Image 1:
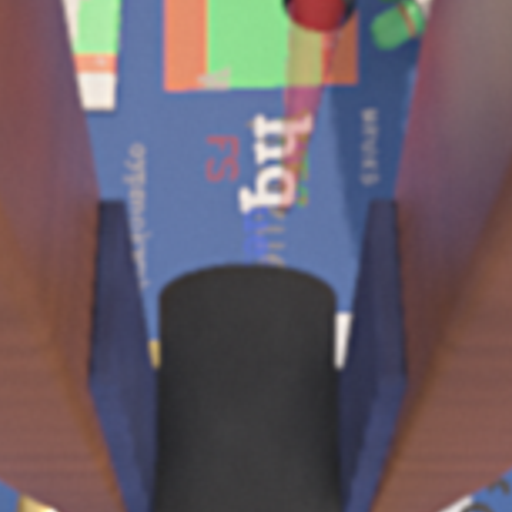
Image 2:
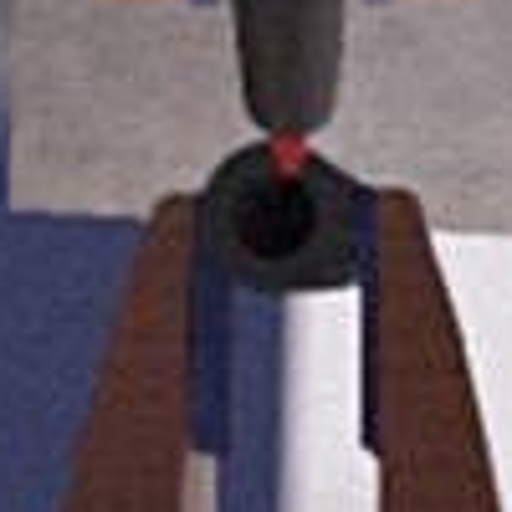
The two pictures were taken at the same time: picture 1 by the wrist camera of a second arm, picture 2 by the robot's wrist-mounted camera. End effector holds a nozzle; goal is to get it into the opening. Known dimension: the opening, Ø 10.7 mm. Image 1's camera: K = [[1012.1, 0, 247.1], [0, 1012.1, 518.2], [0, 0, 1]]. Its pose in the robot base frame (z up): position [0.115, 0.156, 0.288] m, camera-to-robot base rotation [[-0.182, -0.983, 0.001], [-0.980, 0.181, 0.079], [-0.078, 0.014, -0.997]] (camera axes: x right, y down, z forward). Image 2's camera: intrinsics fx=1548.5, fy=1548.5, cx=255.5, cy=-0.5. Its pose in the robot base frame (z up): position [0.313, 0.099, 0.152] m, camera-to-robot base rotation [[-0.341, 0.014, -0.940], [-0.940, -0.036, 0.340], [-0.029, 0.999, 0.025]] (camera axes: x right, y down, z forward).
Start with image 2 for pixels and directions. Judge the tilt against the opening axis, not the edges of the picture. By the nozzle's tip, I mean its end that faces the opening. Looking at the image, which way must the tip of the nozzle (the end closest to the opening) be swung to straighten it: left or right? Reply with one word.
right
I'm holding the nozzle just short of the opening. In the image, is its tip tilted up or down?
Down
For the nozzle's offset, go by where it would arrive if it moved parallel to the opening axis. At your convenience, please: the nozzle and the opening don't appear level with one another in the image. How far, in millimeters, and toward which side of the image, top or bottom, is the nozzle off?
Toward the top, 4.5 mm
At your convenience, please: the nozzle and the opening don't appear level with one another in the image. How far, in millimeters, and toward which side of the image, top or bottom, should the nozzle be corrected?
Toward the bottom, 4.5 mm
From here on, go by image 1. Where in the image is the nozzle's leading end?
x=284, y=209
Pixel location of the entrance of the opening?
x=247, y=301
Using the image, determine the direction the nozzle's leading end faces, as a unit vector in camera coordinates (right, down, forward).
[-0.15, 0.93, -0.34]
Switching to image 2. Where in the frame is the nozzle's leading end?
x=290, y=169
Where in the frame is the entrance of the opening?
x=273, y=215
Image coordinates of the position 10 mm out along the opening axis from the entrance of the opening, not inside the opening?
x=259, y=211
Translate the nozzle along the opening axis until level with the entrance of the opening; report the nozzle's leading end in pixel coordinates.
x=305, y=177
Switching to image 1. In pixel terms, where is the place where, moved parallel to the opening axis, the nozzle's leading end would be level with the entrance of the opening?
x=285, y=318
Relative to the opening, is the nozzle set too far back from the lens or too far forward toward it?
Too far back from the lens, 4.6 mm.
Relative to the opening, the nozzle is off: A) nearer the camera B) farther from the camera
B
